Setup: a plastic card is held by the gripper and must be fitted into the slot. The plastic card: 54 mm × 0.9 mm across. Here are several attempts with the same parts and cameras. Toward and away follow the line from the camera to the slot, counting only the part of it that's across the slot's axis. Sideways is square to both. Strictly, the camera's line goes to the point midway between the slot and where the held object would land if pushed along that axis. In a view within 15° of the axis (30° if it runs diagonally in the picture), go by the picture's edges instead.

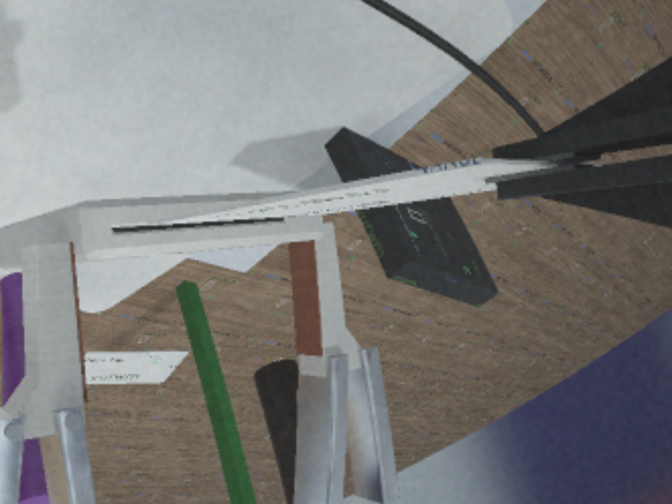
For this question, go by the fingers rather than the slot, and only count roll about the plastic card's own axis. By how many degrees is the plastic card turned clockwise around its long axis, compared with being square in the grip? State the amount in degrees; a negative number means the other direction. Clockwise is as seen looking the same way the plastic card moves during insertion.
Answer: 0.0
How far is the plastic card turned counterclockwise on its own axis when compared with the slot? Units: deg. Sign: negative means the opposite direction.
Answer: 0.0
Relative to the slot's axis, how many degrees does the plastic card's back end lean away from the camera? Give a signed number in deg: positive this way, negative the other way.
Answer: 0.0
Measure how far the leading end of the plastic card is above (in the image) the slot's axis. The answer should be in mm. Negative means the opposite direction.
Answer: 0.0
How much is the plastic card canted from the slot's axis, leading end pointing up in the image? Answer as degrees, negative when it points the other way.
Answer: 0.0
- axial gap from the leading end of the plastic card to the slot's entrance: 15.9 mm

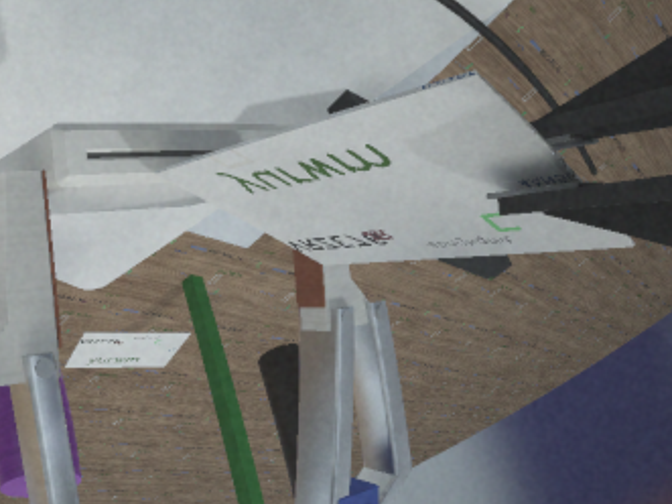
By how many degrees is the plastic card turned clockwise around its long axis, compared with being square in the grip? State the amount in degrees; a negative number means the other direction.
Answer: 27.0
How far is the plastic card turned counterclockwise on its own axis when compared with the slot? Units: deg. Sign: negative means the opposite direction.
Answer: -27.0
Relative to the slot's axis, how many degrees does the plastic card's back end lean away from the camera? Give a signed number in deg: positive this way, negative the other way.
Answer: 0.0
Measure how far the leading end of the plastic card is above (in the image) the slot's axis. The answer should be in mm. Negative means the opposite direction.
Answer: -18.7
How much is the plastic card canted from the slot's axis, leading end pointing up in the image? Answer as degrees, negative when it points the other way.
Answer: 0.0
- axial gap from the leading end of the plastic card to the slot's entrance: 2.2 mm

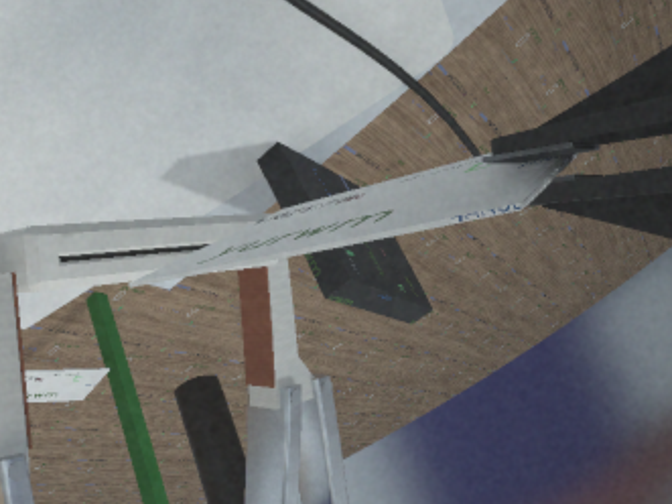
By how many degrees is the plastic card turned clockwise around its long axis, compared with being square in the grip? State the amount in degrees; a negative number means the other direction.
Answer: -15.4
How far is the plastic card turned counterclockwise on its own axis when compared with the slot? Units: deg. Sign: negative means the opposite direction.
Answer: 15.4
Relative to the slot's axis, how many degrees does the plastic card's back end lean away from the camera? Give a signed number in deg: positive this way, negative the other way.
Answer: 0.0
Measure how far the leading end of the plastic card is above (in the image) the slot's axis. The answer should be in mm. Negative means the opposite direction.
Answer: 0.0
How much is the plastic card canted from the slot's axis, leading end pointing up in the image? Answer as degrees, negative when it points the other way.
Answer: -4.7
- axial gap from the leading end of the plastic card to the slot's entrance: 11.1 mm

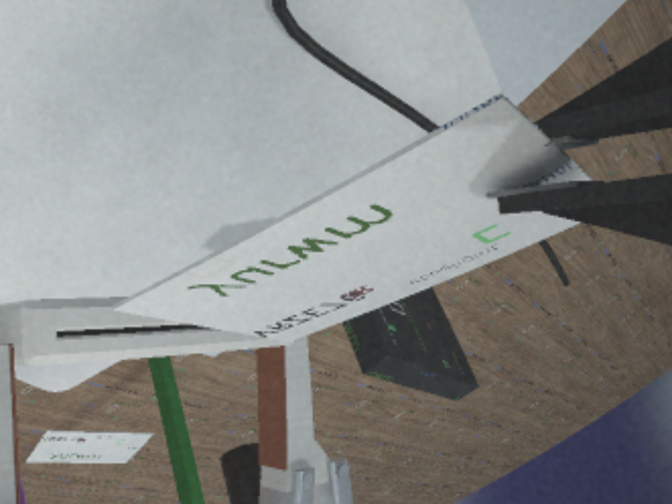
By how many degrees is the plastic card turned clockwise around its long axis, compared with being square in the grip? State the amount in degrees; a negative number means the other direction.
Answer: 15.6
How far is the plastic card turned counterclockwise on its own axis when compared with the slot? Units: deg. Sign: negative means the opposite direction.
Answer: -9.3
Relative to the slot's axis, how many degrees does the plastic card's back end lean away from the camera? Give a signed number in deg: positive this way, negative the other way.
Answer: 9.0
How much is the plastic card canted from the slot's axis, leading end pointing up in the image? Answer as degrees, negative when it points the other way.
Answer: -14.4
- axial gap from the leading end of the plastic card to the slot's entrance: 11.3 mm

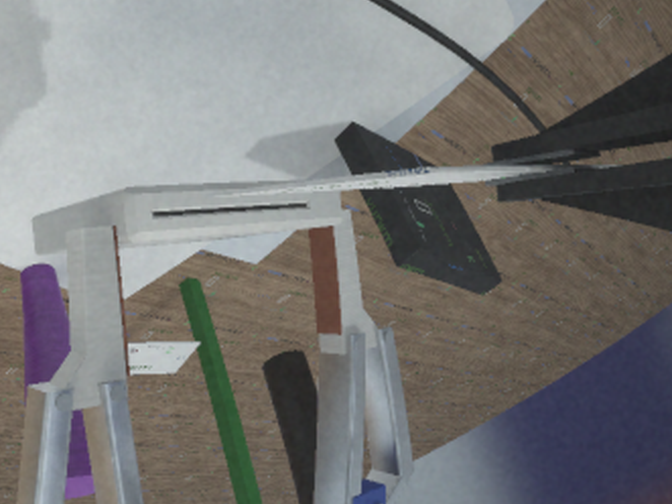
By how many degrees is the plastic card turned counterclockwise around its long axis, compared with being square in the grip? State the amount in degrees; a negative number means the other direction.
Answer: -0.5
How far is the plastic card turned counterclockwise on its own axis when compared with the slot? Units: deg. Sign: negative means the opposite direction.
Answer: -0.3
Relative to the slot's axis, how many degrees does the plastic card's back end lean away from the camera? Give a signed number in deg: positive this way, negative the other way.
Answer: -14.7
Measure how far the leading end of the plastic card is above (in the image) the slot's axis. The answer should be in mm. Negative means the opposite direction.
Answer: 1.6
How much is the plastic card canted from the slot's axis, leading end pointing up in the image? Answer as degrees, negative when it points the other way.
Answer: 2.6
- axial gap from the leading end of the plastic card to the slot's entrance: 25.9 mm

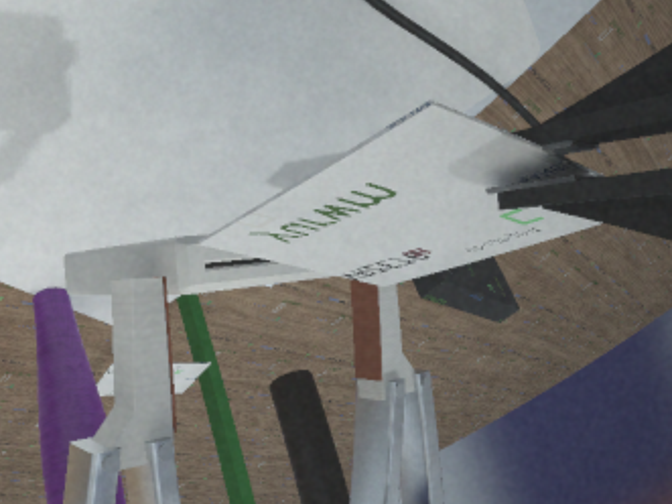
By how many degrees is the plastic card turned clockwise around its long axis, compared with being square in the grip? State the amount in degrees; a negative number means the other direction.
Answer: 16.4
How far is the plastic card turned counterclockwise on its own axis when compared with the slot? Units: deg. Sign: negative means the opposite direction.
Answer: -17.1
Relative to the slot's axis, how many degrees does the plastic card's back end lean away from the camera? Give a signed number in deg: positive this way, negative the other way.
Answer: -11.8
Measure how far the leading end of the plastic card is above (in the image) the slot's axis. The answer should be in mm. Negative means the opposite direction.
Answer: -2.1
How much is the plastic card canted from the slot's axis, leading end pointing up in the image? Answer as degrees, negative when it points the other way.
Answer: -8.7
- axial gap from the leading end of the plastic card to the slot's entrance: 12.6 mm

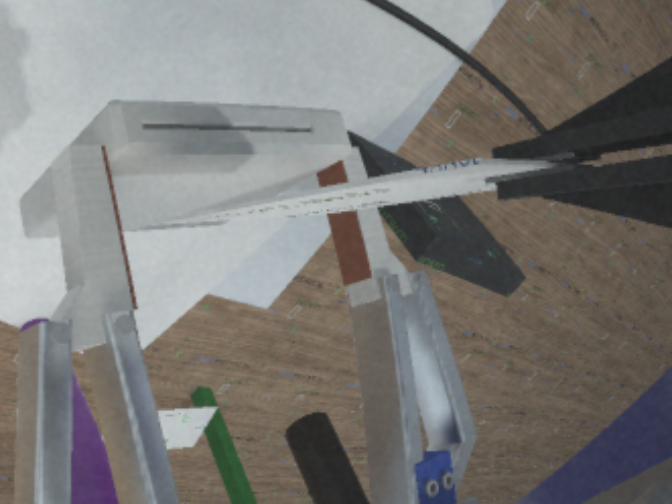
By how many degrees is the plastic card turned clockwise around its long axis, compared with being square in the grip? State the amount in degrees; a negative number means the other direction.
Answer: 0.0
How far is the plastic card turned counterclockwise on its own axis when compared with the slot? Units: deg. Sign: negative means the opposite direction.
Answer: 0.0
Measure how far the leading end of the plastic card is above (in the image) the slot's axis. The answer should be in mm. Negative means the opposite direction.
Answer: -19.8
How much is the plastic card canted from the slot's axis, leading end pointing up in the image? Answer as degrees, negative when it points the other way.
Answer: 10.7
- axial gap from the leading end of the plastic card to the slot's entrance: 2.2 mm

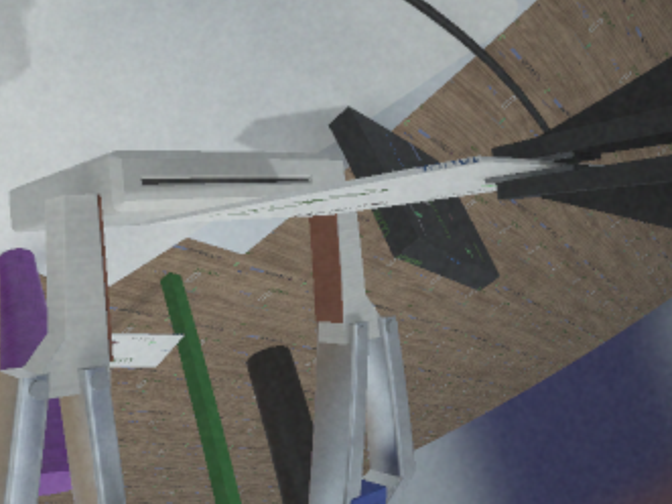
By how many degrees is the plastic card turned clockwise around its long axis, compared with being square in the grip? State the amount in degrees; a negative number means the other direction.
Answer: 0.5
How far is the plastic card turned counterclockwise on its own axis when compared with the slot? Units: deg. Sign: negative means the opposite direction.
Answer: 0.0
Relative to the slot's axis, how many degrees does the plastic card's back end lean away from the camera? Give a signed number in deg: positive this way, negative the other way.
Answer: -1.4
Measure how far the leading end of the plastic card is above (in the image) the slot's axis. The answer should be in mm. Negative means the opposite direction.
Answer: -9.4
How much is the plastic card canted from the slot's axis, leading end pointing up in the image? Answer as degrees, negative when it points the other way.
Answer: -1.1
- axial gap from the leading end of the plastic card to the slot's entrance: 8.2 mm
